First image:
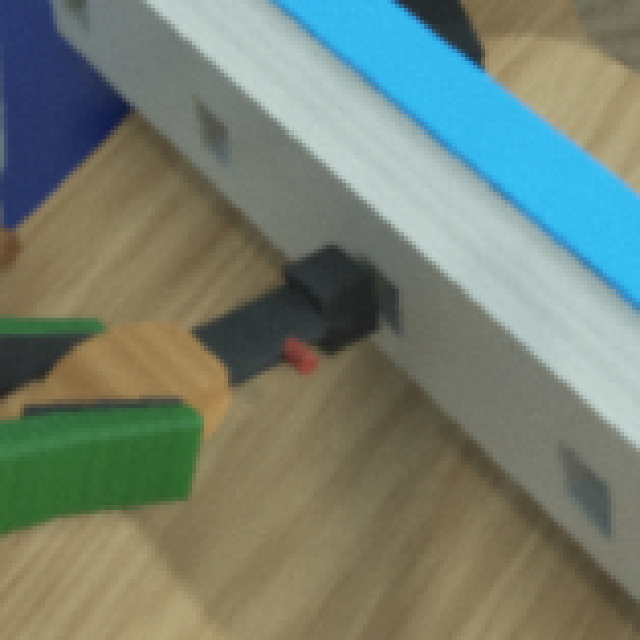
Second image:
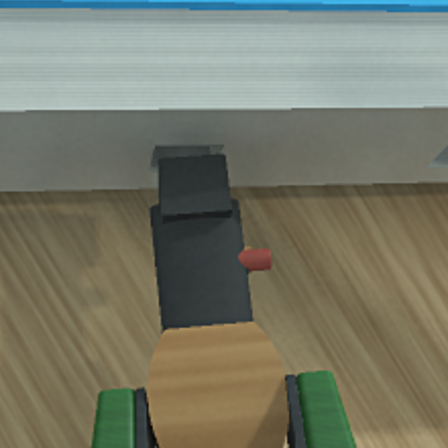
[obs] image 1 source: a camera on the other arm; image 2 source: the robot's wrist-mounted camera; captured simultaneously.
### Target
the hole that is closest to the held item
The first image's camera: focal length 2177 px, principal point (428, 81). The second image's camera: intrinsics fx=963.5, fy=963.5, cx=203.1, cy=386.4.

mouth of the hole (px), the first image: (380, 295)
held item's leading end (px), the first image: (358, 285)
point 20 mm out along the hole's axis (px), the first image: (252, 363)
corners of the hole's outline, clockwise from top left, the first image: (356, 249), (398, 288), (404, 342), (363, 302)
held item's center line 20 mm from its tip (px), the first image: (228, 350)
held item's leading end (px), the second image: (190, 169)
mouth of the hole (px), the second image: (184, 159)
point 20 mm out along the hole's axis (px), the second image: (196, 293)
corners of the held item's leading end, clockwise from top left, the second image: (159, 158), (223, 153), (219, 180), (158, 185)
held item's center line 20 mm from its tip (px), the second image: (205, 306)
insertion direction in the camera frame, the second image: [-0.09, -0.98, 0.16]
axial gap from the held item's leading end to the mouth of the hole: 3.1 mm
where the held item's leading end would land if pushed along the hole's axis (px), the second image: (188, 149)
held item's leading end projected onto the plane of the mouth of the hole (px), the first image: (378, 275)
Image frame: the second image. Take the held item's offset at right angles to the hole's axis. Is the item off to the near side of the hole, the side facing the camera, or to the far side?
near
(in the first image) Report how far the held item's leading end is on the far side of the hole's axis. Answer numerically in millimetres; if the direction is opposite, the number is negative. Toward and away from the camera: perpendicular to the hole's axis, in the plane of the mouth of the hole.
-2.7
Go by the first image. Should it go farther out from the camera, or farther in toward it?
Farther out from the camera, 2.7 mm.
